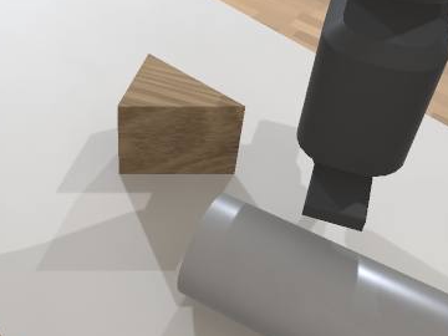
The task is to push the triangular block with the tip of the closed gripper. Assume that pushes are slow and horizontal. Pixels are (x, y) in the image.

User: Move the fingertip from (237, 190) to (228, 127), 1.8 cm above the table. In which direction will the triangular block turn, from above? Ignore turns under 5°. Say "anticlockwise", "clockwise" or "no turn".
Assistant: anticlockwise
